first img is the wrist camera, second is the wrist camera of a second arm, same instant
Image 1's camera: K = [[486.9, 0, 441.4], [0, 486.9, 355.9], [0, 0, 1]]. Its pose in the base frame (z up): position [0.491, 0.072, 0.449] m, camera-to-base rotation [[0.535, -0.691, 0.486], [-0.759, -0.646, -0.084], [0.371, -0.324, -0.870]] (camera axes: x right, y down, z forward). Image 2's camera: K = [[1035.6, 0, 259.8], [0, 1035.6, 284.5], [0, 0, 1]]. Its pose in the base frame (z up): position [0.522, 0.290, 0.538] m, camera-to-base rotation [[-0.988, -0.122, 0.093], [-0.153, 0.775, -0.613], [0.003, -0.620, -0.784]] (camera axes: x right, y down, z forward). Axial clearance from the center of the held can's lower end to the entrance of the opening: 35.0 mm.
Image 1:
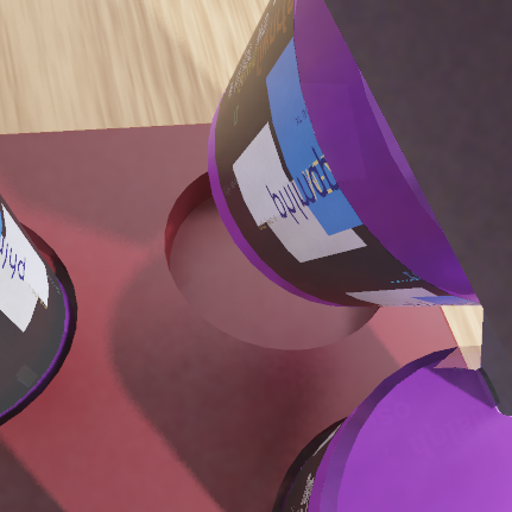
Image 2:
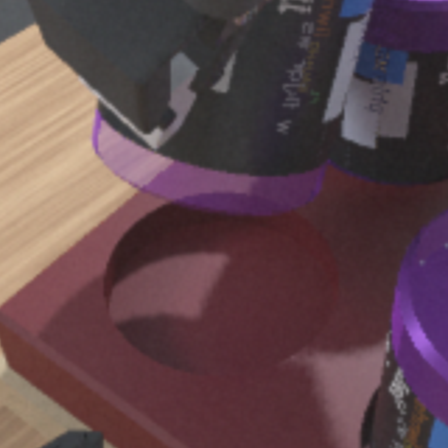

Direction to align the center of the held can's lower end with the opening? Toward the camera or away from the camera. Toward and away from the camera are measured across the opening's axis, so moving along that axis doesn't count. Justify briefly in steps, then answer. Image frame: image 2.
Image 2: leading end at (206,165), opening at (221,277)
Image 1: leading end at (339,184), opening at (287,248)
Let g be the gap along the axis, d the offset away from image 2's camera, and s the offset to the right in image 2
s ≈ -2.5 mm
In image 2 it looks 28.6 mm out along the axis: 0.63 g + 0.78 d + 0.01 s = 28.6
In image 1 it looks 17.7 mm out along the axis: 0.52 g - 0.29 d - 0.8 s = 17.7
Solving: g = 34.9 mm, d = 8.5 mm
Answer: Toward
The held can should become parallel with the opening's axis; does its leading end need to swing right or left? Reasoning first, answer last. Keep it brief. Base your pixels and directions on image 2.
Leading end at (206,165)
20 mm back along its center line: (222,90)
If it were straight, that would be at (203,105)
The difference has a component of 20.1 px right
At about 4.15 px/mm, that's 20.1 / 4.15 = 4.8 mm
Its upper end leans asin(4.8 / 20) = 14° that way, so its leading end points left
Answer: Right
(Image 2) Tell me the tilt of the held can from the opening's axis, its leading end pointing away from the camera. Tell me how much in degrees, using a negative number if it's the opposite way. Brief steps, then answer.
If it were straight, the held can would be seen about 45° from end-on
It's seen about 67° from end-on
Its upper end leans 67 - 45 = 22° away from the camera, so its leading end points toward the camera
Answer: -22
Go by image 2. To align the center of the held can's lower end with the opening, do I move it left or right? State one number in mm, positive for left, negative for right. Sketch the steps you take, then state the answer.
Leading end at (206,165), opening at (221,277)
Gap along the axis ≈ 35.0 mm
Pushed straight in, it lands at (211,253)
Its miss has a component of 9.1 px left
Scale that way ≈ 3.61 px/mm
Offset = 9.1 / 3.61 = 2.5 mm
Answer: -2.5
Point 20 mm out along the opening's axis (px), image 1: (295,208)
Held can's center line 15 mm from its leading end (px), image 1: (366,169)
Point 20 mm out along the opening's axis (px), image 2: (219,229)
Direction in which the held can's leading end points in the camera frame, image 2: [-0.22, 0.85, 0.47]
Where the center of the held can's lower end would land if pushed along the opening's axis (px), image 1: (317,257)
